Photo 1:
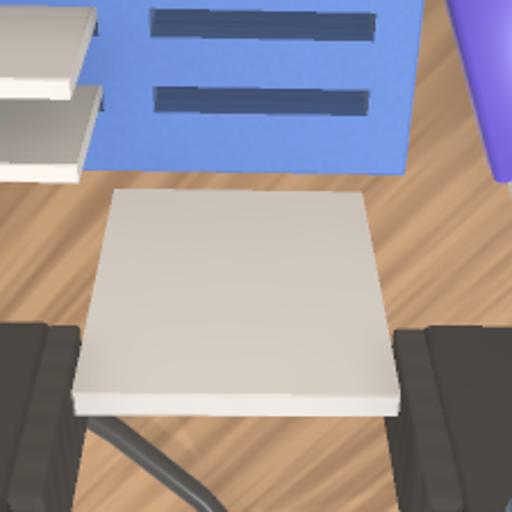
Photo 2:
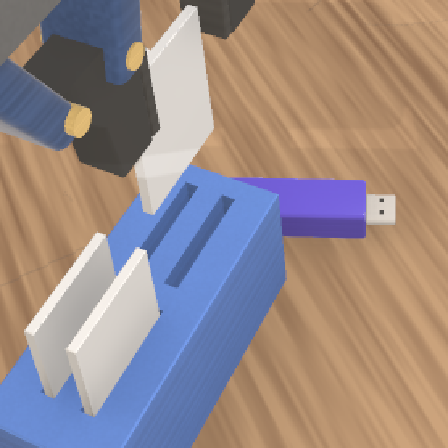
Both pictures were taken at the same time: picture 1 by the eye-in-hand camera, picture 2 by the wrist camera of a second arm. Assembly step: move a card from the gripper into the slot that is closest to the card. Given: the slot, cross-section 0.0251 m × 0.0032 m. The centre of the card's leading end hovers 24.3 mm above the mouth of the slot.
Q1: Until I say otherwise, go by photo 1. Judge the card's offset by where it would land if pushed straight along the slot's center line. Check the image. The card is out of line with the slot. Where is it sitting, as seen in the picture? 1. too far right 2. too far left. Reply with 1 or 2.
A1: 2
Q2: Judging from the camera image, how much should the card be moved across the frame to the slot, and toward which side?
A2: 2.5 mm toward the right
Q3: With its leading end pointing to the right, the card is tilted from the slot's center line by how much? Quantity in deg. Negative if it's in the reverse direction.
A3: 0.0
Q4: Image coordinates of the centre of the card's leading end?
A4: x=238, y=199
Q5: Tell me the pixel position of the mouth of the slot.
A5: x=261, y=101
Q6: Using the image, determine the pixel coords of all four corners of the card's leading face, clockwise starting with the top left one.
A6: x=114, y=187, x=362, y=191, x=360, y=210, x=115, y=206
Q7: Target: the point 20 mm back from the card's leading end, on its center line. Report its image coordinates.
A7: x=237, y=314
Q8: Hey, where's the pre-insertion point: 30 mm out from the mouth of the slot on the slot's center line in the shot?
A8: x=265, y=230
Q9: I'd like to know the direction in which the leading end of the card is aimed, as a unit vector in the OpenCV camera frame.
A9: [-0.03, -0.61, 0.79]
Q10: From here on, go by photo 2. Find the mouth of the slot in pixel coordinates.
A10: x=200, y=240
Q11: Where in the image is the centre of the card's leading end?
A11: x=180, y=169
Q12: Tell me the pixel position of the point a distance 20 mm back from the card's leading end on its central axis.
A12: x=167, y=95
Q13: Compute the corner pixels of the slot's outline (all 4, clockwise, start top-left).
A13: x=221, y=194, x=234, y=199, x=177, y=288, x=163, y=283
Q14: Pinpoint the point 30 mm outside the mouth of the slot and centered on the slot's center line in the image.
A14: x=184, y=140
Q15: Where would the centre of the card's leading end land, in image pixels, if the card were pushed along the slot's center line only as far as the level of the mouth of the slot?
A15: x=193, y=248
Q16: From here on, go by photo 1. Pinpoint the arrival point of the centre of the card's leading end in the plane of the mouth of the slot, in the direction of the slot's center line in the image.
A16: x=239, y=99
